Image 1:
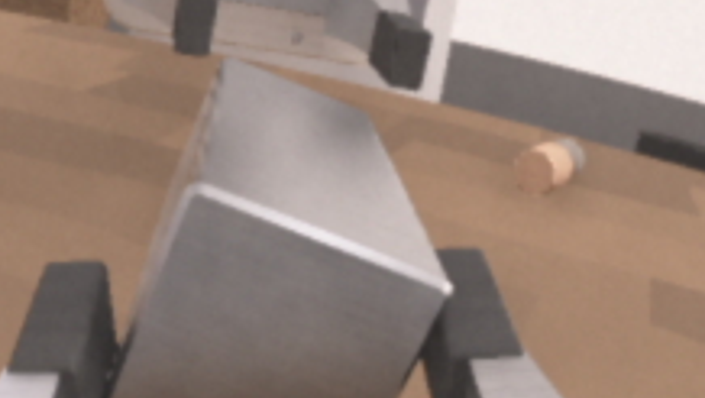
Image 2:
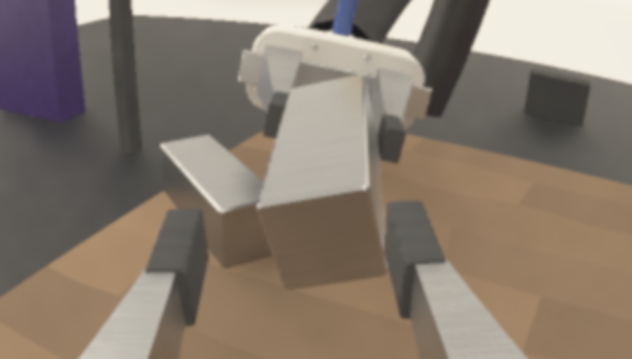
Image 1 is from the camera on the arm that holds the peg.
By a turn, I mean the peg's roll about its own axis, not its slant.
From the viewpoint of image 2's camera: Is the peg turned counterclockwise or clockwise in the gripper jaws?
counterclockwise
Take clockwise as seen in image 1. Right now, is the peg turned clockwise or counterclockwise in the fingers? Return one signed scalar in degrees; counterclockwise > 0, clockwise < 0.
-25
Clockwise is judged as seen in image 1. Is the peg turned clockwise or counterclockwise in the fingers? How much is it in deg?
clockwise, 25 degrees
